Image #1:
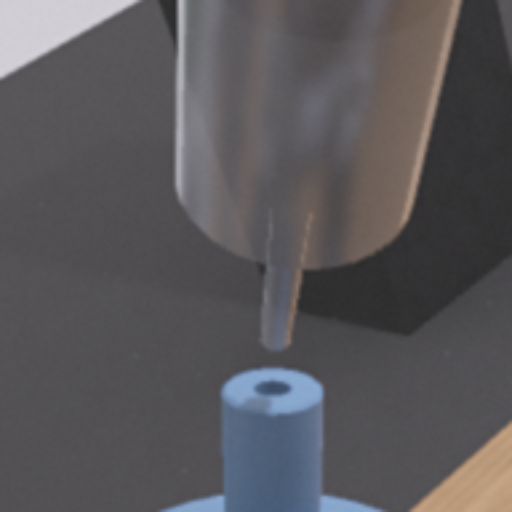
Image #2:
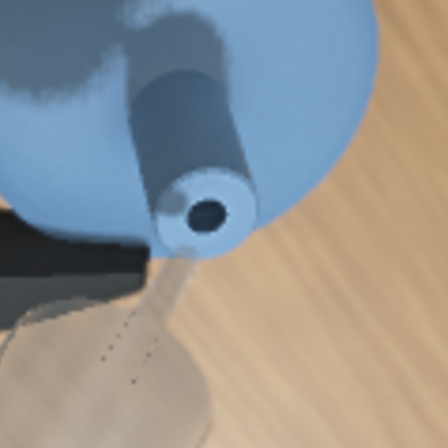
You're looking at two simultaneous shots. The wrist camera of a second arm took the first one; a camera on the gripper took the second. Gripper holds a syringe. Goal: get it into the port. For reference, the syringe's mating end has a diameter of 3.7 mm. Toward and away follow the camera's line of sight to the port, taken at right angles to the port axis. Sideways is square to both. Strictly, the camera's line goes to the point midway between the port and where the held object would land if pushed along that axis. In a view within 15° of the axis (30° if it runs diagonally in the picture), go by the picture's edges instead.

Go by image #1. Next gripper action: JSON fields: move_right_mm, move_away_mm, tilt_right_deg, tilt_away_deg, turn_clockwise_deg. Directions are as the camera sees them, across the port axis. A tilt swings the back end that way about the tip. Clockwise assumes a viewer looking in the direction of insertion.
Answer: {"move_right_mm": -0.2, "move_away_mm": 3.0, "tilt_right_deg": -5, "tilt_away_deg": 28, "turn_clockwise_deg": 0}
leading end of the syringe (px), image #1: (274, 339)
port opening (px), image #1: (272, 388)
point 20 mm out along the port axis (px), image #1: (272, 204)
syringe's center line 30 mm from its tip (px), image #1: (304, 105)
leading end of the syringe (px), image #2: (187, 257)
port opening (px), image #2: (206, 216)
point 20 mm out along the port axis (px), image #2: (240, 335)
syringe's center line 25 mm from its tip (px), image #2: (92, 414)
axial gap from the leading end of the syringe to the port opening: 6.8 mm
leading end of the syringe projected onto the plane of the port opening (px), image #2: (177, 218)
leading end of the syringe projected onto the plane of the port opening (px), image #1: (274, 400)
